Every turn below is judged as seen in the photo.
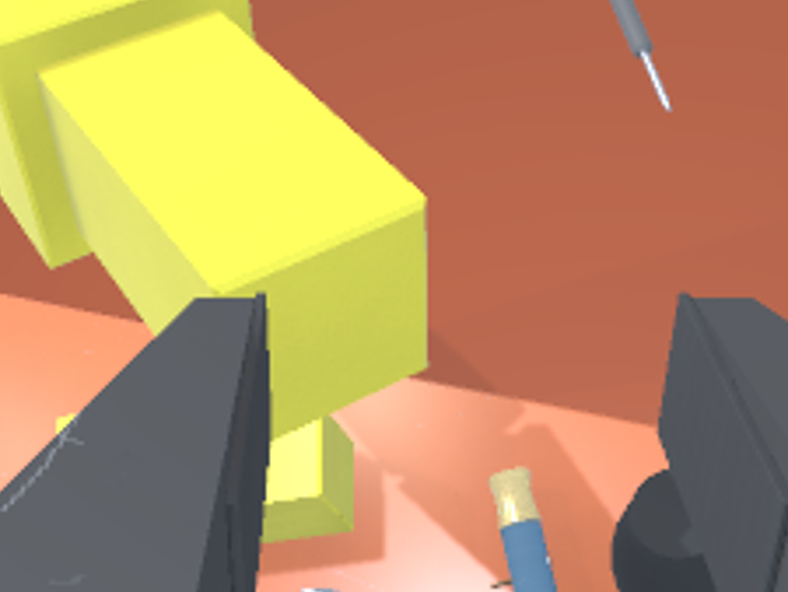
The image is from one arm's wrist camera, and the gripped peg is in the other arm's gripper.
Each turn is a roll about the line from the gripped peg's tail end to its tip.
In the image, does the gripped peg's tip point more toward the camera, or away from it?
Toward
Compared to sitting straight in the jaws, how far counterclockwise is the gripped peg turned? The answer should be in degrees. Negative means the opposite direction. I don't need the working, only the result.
-19
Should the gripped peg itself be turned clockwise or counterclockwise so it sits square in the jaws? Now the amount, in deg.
19 degrees counterclockwise
